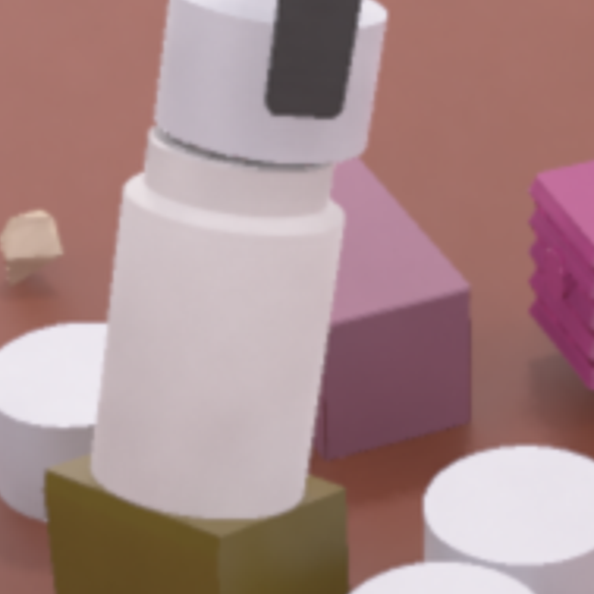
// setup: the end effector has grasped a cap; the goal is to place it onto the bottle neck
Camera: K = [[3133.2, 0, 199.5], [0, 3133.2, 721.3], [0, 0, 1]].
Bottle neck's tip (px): (242, 142)
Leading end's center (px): (260, 132)
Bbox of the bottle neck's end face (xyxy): [152, 117, 331, 168]
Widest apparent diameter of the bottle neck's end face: 180 px
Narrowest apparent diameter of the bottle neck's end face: 45 px
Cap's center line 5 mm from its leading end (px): (263, 109)
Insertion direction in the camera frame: [-0.13, 0.90, 0.42]
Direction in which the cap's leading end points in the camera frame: [-0.13, 0.89, 0.43]
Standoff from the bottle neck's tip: 2 mm
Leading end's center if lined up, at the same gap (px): (243, 131)
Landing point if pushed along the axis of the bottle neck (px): (258, 143)

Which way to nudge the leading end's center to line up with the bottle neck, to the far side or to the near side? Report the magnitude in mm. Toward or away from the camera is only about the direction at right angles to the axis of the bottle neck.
Hard to tell from this view: probably between 4 mm to the near side and 8 mm to the far side. A closer look or another angle would help.

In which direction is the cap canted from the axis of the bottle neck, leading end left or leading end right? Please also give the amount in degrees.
0°
